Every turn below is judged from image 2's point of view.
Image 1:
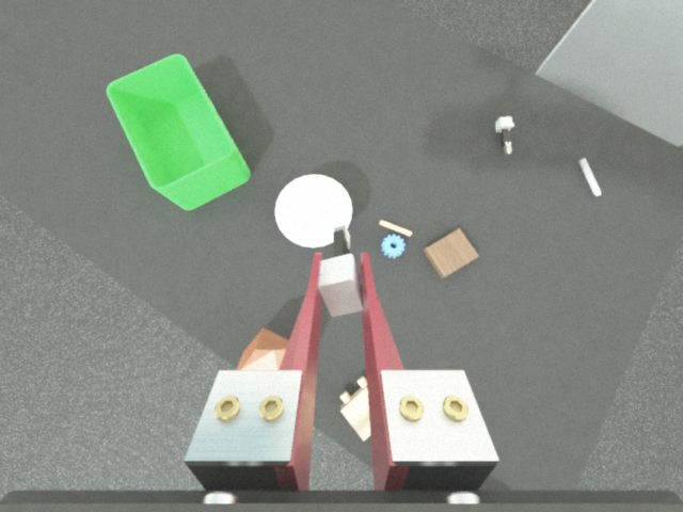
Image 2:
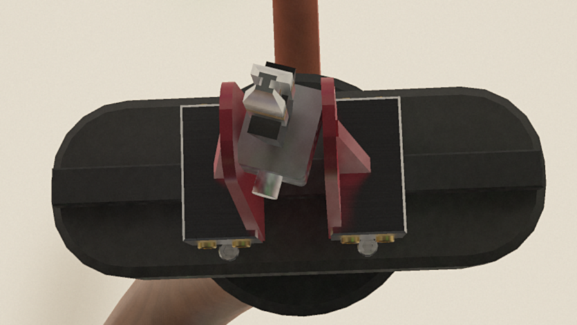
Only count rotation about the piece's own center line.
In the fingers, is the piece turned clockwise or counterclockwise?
clockwise
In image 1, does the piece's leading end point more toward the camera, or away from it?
away
